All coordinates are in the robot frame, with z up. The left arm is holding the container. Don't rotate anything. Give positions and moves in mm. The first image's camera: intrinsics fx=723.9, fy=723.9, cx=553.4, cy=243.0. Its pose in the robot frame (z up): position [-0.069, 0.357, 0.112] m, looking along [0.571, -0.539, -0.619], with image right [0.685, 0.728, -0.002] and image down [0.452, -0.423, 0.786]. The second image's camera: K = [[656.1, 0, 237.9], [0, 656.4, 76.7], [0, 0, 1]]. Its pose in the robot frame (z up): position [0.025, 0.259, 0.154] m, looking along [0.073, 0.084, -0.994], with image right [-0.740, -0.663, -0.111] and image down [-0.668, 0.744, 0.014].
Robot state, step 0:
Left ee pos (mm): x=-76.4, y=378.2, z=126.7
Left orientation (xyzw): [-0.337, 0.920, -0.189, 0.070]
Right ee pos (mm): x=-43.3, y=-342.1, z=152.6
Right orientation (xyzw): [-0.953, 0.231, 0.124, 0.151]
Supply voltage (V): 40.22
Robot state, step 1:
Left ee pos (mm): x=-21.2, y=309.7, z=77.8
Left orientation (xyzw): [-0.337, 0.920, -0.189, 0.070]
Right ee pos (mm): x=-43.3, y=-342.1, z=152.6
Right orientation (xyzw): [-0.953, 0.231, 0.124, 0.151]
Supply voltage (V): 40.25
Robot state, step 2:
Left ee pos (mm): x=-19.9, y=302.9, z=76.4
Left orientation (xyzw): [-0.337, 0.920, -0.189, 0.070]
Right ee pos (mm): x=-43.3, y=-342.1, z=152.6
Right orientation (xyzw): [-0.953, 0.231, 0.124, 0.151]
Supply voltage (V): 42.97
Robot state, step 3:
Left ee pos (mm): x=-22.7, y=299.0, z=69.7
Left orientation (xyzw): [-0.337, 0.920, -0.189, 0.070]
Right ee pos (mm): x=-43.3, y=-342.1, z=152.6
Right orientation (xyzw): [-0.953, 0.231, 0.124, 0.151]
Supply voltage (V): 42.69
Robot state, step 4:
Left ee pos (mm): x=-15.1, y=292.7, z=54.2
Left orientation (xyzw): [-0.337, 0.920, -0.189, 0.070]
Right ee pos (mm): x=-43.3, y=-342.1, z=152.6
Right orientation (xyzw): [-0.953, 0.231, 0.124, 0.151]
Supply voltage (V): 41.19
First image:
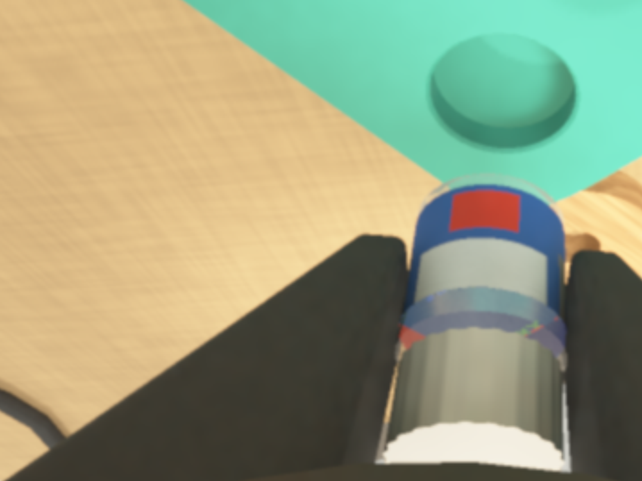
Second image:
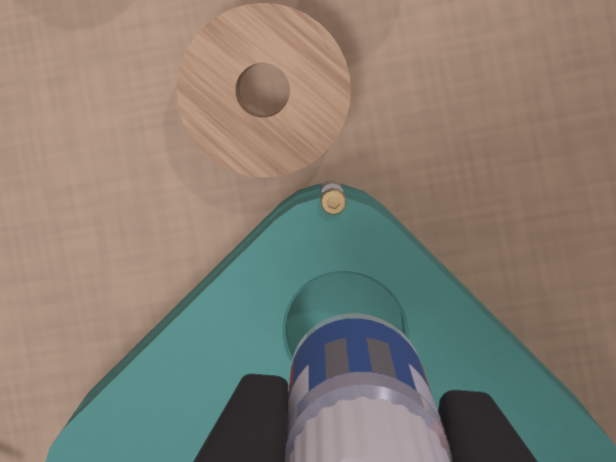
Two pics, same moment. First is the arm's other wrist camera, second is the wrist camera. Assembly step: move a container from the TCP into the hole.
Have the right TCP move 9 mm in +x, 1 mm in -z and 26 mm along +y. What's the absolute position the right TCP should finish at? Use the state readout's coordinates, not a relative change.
x=-34.3, y=-316.1, z=151.6

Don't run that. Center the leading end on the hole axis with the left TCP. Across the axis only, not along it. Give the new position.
x=-16.7, y=295.3, z=54.2
